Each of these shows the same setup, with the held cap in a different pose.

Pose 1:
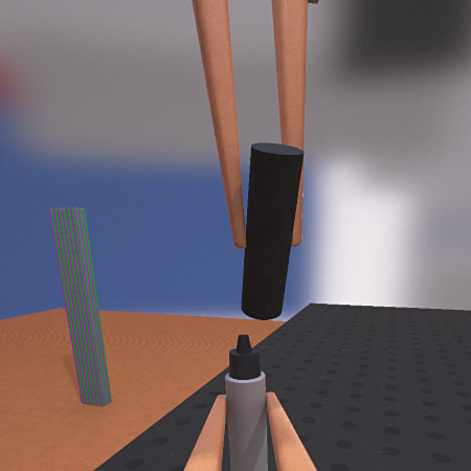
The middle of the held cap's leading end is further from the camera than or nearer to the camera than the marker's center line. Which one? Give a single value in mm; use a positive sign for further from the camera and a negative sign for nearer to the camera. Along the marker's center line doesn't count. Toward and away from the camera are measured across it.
8
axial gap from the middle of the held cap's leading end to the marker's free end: 8 mm

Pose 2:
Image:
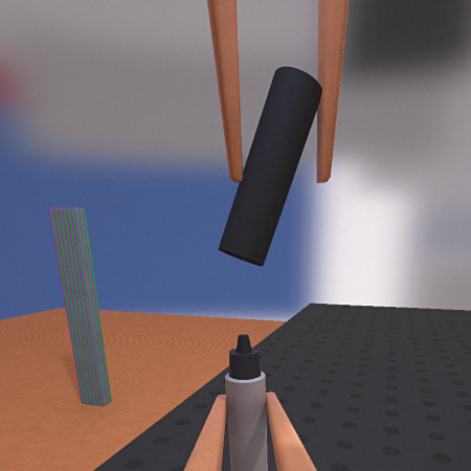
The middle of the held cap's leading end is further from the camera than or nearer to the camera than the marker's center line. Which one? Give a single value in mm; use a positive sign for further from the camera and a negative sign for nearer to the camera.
-6
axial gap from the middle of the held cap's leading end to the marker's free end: 27 mm

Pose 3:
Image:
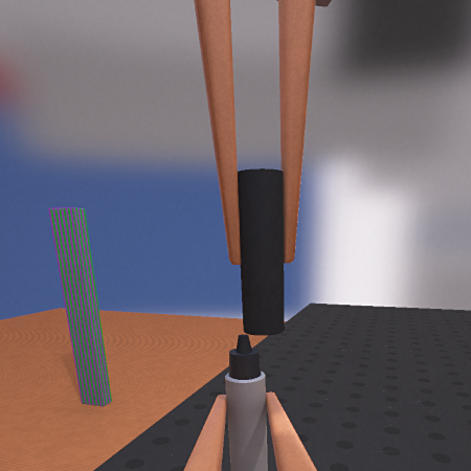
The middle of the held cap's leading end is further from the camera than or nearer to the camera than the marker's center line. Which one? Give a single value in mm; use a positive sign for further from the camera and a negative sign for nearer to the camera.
6
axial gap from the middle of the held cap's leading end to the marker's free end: 0 mm

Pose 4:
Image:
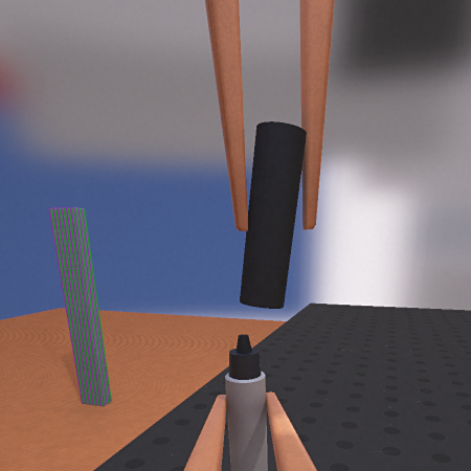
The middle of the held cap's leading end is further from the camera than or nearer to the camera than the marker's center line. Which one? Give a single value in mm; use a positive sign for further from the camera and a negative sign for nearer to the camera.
-3
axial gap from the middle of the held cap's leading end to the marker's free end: 11 mm
